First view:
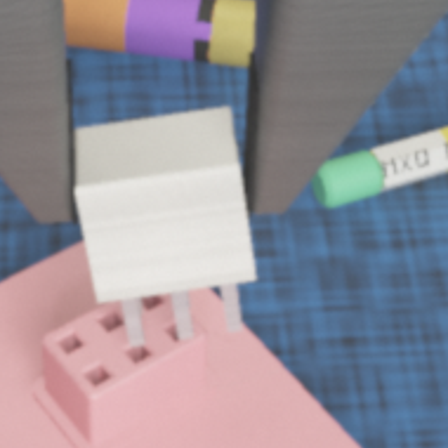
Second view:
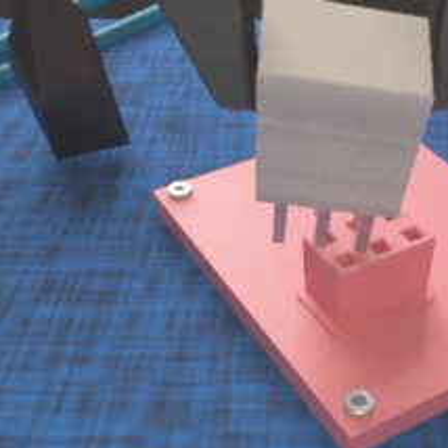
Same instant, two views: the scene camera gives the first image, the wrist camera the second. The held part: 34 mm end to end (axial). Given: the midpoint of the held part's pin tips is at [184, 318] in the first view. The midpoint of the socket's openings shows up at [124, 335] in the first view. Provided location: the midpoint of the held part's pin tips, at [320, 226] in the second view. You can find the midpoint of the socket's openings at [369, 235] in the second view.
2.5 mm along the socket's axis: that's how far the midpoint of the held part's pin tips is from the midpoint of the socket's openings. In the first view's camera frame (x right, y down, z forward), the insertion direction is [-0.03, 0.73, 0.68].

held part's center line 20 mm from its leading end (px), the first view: [167, 220]
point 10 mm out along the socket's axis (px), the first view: [124, 295]
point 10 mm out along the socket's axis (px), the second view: [372, 187]
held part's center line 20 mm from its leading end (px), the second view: [334, 134]
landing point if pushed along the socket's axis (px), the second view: [320, 238]
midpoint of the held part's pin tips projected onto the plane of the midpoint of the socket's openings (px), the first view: [184, 328]

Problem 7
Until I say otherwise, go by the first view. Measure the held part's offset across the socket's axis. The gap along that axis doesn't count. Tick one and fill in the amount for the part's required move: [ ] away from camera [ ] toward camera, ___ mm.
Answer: Toward camera, 1.4 mm

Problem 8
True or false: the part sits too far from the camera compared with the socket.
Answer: True

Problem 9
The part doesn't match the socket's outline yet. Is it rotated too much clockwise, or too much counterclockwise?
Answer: It's rotated too much clockwise.

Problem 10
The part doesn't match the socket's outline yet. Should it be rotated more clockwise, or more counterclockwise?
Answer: It should be rotated more counterclockwise.

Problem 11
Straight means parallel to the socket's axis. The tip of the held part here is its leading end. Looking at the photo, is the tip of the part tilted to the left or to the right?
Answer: To the right.

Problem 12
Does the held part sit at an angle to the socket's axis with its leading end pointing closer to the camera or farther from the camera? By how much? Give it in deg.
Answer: 11.7 degrees closer

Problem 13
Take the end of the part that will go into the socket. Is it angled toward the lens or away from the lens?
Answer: Toward the lens

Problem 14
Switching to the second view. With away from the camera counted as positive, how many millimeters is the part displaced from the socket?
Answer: -1.1 mm

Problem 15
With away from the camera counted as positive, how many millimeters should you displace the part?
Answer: 1.1 mm

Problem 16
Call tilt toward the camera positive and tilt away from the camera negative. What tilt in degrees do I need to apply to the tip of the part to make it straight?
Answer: +12.0°

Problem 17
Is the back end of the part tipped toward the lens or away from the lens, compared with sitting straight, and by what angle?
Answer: Toward the lens, 12.0°
